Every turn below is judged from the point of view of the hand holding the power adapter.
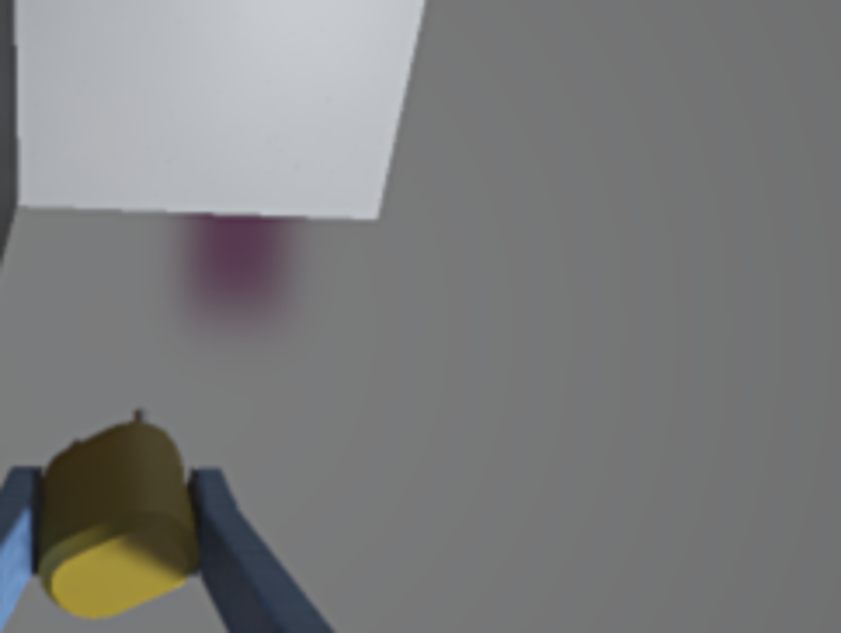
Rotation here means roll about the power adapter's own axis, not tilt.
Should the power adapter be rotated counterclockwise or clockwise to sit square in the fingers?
clockwise
